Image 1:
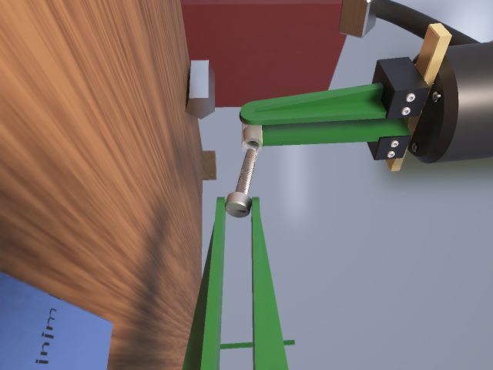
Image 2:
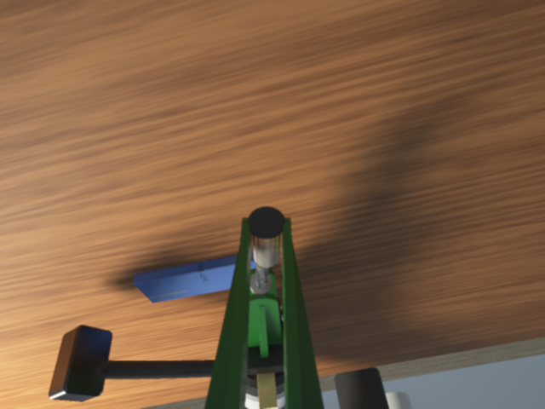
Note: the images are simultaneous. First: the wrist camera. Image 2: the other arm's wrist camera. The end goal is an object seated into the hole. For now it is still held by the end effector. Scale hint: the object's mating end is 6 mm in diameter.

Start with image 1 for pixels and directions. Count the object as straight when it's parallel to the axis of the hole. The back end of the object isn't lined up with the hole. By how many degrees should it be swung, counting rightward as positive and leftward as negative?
+11°

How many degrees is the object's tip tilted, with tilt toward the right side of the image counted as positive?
11°

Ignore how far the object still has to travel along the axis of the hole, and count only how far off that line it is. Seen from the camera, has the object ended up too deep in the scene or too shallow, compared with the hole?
Too shallow

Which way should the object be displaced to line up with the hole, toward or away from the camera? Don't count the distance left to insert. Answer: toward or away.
away

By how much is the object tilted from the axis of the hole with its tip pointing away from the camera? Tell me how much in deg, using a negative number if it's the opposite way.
2

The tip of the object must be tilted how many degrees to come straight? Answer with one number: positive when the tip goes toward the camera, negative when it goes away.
+2°
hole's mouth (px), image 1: [252, 146]
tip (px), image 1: [252, 152]
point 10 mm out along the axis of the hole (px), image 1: [252, 159]
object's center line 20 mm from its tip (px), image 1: [244, 180]
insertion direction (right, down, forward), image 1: [0.00, -0.76, 0.65]
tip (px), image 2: [262, 263]
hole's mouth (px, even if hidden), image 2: [266, 256]
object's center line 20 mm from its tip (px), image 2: [261, 276]
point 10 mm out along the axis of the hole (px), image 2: [267, 267]
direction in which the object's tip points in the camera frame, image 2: [0.05, -0.45, -0.89]
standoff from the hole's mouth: 6.4 mm
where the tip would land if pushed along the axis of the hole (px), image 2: [262, 256]
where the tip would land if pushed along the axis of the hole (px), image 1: [252, 143]
